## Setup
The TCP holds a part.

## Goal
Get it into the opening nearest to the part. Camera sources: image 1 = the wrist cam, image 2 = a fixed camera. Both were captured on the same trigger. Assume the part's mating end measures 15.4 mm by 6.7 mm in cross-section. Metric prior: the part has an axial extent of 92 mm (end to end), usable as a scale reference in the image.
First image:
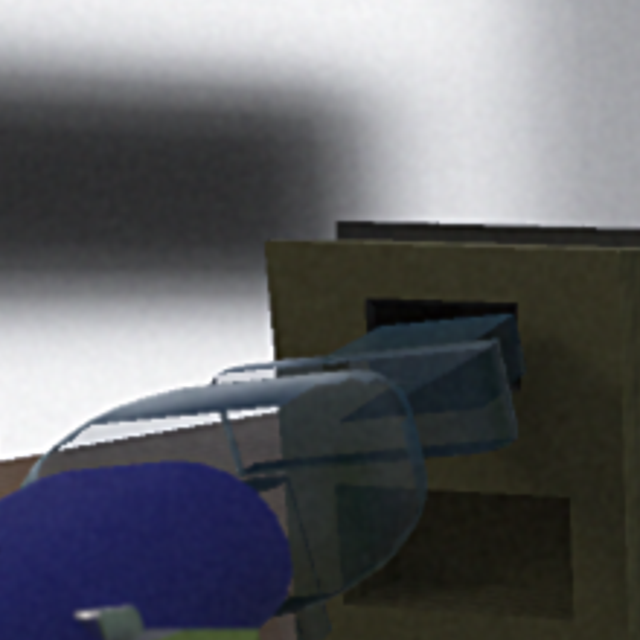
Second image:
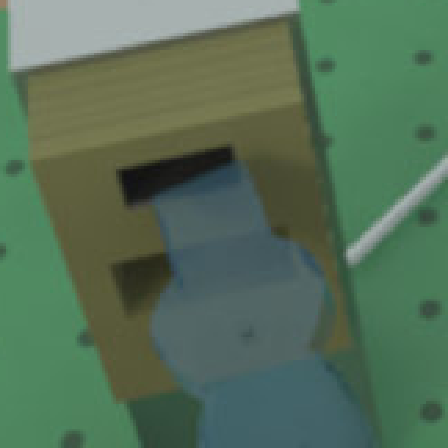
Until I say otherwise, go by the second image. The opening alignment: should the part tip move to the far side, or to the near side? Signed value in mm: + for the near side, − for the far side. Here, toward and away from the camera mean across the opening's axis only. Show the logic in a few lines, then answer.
The second image: tip at (202, 187), opening at (179, 177)
The first image: tip at (456, 347), opening at (442, 344)
Let g be the gap along the axis, d the offset away from the second image's camera, and s the offset to the right in the second image
s ≈ 3.4 mm
In the second image it looks 2.1 mm out along the axis: 0.75 g + 0.66 d - 0.01 s = 2.1
In the first image it looks 0.6 mm across the axis (down is positive): 0.96 d + 0.28 s = 0.6
Solving: g = 3.2 mm, d = -0.4 mm
=> -0.4

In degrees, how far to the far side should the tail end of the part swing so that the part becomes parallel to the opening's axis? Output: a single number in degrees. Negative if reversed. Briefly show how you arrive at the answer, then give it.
Tip at (202, 187)
30 mm back along its center line: (255, 350)
If it were straight, that would be at (221, 344)
The difference has a component of 15.9 px to the far side
At about 4.13 px/mm, that's 15.9 / 4.13 = 3.8 mm
Its tail end leans asin(3.8 / 30) = 7° that way, so its tip points to the near side
=> -7

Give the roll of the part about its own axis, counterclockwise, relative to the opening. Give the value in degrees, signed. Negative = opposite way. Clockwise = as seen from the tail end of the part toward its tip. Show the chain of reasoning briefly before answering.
Across its tip, its midline runs from (158, 205) to (245, 169)
Matched to the opening, that would run from (157, 203) to (246, 172)
So it's rolled about 6° counterclockwise
=> 6

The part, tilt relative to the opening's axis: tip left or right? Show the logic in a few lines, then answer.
Tip at (202, 187)
30 mm back along its center line: (255, 350)
If it were straight, that would be at (221, 344)
The difference has a component of 33.3 px right
At about 6.87 px/mm, that's 33.3 / 6.87 = 4.8 mm
Its tail end leans asin(4.8 / 30) = 9° that way, so its tip points left
=> Left
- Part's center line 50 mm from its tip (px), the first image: (238, 494)
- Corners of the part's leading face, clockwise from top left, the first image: (386, 326), (513, 313), (525, 368), (399, 380)
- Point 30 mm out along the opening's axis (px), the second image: (196, 331)
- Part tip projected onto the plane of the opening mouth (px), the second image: (200, 172)
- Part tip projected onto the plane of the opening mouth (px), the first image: (469, 345)
